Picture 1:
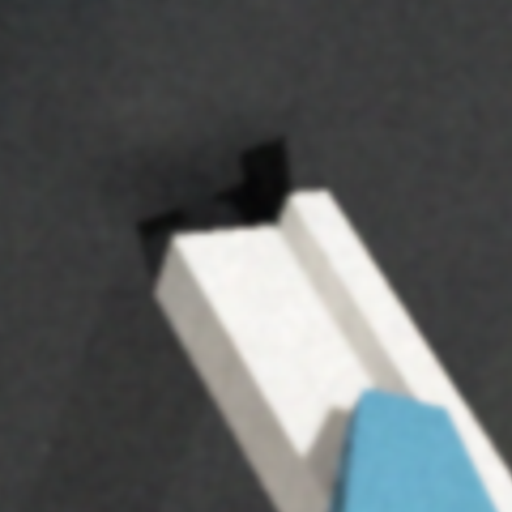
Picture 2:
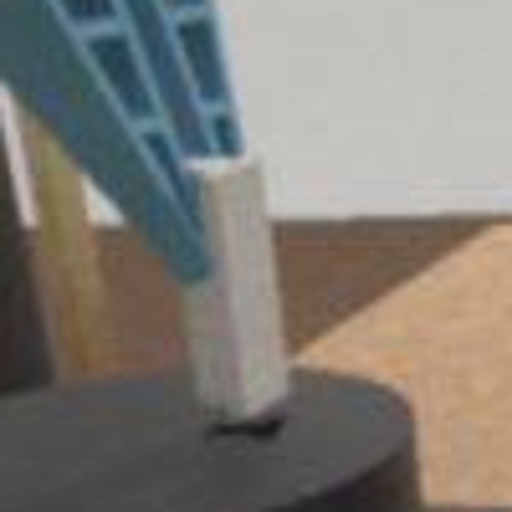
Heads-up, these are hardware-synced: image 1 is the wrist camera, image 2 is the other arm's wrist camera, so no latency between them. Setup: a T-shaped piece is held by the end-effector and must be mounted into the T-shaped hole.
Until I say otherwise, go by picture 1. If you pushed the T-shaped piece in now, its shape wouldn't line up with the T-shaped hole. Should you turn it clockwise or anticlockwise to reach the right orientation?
Turn it anticlockwise.
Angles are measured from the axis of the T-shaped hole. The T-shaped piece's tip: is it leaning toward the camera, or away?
toward
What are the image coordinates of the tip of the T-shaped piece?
[235, 258]
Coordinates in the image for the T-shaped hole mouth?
[218, 223]
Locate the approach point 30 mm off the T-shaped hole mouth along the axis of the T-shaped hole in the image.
[383, 510]
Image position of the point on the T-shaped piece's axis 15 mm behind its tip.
[324, 407]
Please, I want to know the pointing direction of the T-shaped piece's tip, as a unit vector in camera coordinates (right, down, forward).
[-0.44, -0.75, 0.49]
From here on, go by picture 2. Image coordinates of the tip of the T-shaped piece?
[238, 399]
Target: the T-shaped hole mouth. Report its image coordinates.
[244, 429]
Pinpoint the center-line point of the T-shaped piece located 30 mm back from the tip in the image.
[211, 204]
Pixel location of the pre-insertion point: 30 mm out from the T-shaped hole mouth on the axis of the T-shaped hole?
[214, 233]
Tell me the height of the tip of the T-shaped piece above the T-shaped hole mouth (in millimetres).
5 mm
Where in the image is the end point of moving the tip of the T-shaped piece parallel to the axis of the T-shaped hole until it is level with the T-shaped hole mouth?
[242, 427]
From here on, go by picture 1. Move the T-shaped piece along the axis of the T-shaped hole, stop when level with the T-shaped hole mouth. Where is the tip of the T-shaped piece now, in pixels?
[212, 218]
